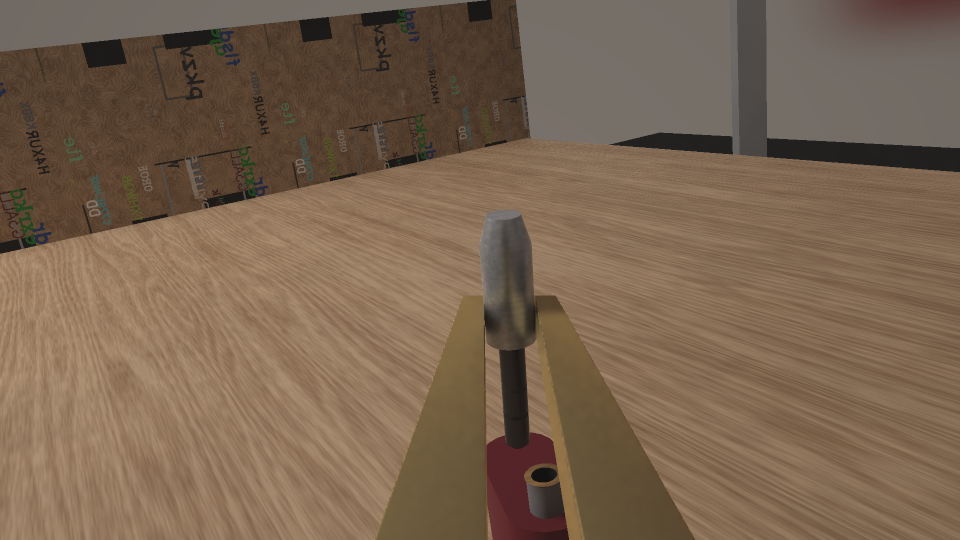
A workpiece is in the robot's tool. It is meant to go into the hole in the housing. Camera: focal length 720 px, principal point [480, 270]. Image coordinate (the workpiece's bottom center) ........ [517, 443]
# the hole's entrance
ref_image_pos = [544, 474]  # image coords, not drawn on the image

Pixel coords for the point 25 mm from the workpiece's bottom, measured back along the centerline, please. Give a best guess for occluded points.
[512, 357]

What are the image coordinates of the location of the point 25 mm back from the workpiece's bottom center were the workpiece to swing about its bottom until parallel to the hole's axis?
[506, 355]

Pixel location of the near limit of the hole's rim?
[545, 482]

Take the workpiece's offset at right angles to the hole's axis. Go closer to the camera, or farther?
Closer.

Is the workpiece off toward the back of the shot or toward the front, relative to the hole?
Toward the back

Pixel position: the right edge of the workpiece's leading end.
[526, 443]

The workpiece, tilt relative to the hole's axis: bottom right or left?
left

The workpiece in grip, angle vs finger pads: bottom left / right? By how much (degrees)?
4° right

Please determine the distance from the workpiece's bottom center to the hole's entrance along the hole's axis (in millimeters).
8.8

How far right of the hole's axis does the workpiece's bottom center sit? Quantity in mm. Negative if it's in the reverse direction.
-5.7

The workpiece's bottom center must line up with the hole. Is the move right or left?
right

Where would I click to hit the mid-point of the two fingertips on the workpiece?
[508, 306]

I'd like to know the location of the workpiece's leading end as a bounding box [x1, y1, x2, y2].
[509, 438, 526, 448]

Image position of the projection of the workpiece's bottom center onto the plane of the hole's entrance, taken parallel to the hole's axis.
[521, 473]

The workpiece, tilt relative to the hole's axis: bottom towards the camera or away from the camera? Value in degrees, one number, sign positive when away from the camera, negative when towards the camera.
3

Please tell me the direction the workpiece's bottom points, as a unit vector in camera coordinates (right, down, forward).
[0.07, 0.93, 0.35]
